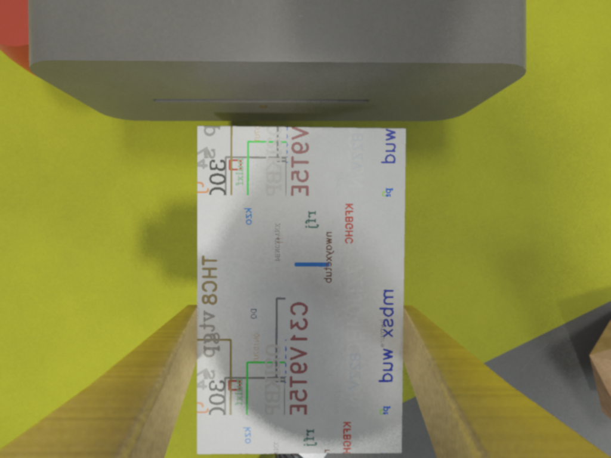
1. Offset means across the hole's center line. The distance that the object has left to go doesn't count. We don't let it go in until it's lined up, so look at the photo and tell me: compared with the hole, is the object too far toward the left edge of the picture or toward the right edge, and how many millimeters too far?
Toward the right edge, 10.3 mm

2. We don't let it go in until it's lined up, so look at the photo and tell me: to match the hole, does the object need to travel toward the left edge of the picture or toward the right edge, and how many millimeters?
Toward the left edge, 10.3 mm

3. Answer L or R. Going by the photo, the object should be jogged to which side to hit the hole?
L
